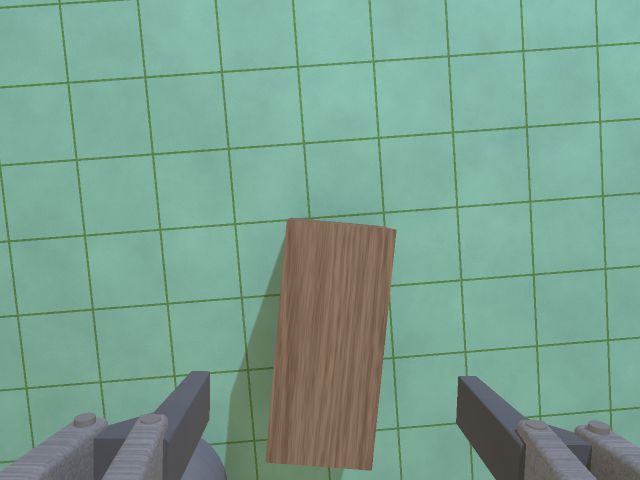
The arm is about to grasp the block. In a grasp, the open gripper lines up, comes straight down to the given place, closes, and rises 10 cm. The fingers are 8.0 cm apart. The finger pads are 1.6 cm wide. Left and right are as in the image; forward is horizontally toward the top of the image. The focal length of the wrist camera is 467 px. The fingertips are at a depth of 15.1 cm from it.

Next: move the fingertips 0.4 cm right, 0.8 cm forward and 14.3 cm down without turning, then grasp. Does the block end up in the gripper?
Yes

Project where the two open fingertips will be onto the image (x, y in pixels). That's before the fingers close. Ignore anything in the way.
(264, 292) and (392, 295)

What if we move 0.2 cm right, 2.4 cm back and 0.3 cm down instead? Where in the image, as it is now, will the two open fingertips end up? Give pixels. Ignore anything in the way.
(220, 465) and (460, 468)

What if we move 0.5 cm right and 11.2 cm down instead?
(261, 316) and (403, 319)

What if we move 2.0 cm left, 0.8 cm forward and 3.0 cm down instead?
(174, 345) and (382, 349)

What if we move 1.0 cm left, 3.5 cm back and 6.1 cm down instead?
(217, 417) and (392, 420)

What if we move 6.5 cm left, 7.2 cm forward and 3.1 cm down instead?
(48, 175) and (262, 181)

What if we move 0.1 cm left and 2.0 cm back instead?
(206, 457) and (451, 460)

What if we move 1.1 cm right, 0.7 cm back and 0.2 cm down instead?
(245, 413) and (487, 417)
